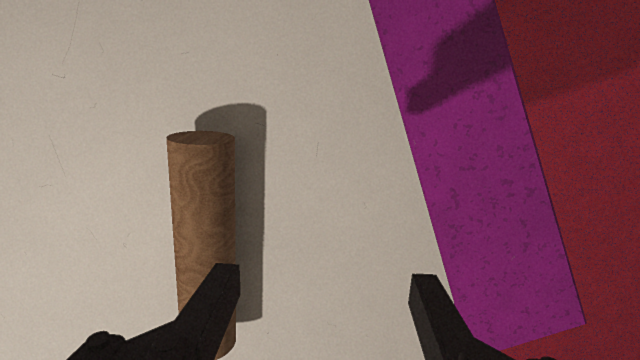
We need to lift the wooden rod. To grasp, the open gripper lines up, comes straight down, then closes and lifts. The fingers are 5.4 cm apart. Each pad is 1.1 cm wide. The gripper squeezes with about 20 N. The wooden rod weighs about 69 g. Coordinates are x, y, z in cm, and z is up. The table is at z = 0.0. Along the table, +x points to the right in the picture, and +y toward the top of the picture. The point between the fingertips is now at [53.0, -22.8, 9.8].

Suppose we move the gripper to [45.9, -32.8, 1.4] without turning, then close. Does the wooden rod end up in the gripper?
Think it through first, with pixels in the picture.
Open fingertips: [175, 334] and [259, 339]
Their height above the table: 1.4 cm
Way in: clear.
The fingers overlap it by 2.0 cm from their tips.
Width at the pads: 3.2 cm
Once gripped, the pads press on it head-on.
Weight: about 69 g
Center of mass: [205, 249], 6.4 cm horizontally from the middle of where it's gripped
The pads can hold that.
Answer: Yes

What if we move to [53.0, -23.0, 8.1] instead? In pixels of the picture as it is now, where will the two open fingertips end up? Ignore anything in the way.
[252, 256] and [399, 263]

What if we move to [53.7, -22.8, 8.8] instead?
[267, 262] and [424, 270]

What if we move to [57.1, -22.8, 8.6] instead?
[366, 261] and [523, 269]
